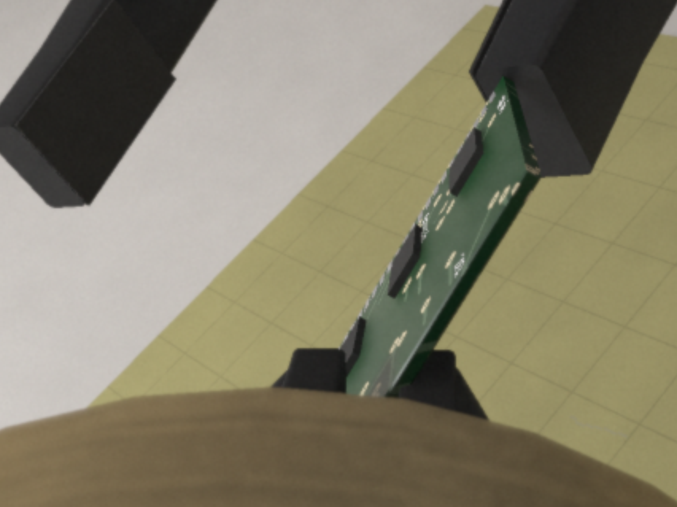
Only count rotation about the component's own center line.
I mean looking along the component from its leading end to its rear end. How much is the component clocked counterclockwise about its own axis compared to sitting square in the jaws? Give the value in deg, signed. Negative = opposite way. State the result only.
30

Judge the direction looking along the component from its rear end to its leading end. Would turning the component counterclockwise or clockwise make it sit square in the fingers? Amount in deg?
counterclockwise, 30 degrees

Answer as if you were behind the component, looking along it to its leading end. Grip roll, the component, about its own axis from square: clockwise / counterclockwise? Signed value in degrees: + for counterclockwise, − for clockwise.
-30
